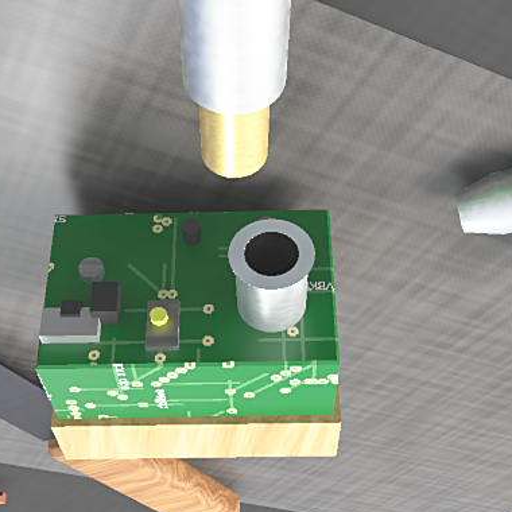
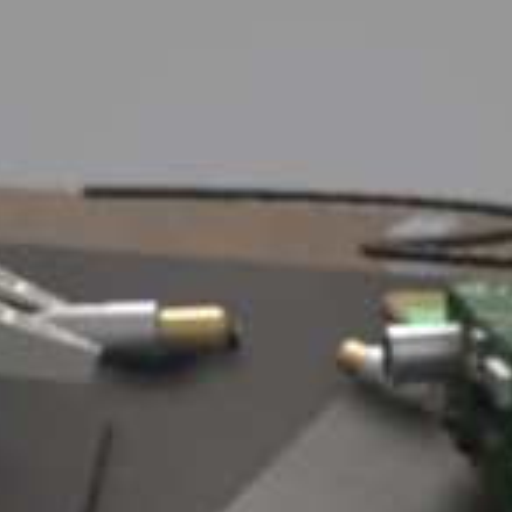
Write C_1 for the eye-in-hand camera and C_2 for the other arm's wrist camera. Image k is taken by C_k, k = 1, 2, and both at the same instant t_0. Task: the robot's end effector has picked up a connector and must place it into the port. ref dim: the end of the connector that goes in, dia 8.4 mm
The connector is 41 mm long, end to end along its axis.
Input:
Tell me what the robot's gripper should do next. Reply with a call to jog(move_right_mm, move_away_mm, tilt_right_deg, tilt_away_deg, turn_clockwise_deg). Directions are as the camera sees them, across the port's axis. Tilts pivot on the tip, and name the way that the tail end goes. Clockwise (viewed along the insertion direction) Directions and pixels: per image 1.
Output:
jog(5.0, 9.0, -2, 0, 0)
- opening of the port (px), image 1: (271, 253)
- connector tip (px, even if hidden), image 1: (234, 158)
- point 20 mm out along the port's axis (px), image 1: (271, 173)
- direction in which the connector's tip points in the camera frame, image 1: [0.00, 0.52, 0.86]
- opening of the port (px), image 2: (387, 357)
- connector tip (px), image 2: (226, 330)
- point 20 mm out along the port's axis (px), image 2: (291, 362)
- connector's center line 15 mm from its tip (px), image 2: (151, 333)
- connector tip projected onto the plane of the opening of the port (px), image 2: (391, 321)
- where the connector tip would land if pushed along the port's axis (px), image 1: (241, 300)
